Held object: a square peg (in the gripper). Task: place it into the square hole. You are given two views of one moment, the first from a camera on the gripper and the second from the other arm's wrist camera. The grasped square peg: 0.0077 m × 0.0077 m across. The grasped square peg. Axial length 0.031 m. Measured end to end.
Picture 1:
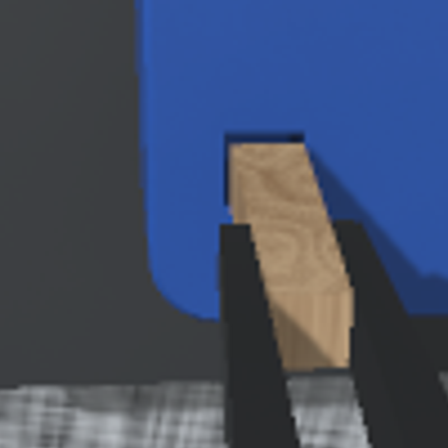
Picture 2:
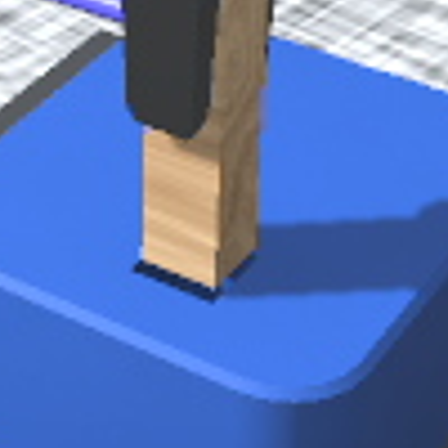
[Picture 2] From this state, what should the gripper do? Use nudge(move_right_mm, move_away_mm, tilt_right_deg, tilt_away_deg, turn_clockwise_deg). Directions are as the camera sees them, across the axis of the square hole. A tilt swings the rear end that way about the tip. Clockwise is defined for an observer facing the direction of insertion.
nudge(-0.3, 0.0, 0, 0, 0)
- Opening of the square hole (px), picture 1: [264, 169]
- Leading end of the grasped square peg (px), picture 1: [266, 176]
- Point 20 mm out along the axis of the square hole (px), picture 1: [288, 260]
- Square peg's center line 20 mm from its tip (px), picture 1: [291, 269]
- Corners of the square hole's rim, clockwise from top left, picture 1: [223, 133], [305, 131], [303, 204], [223, 207]
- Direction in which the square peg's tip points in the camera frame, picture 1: [0.07, -0.54, 0.84]
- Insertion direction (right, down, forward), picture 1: [0.07, -0.54, 0.84]
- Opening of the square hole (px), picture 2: [194, 262]
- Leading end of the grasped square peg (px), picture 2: [198, 253]
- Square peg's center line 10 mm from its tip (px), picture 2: [201, 164]
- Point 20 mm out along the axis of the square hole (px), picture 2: [201, 81]
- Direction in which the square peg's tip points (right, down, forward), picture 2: [0.04, 0.90, 0.44]
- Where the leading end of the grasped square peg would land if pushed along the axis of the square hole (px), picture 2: [198, 263]
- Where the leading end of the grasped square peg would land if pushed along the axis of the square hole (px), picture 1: [265, 171]
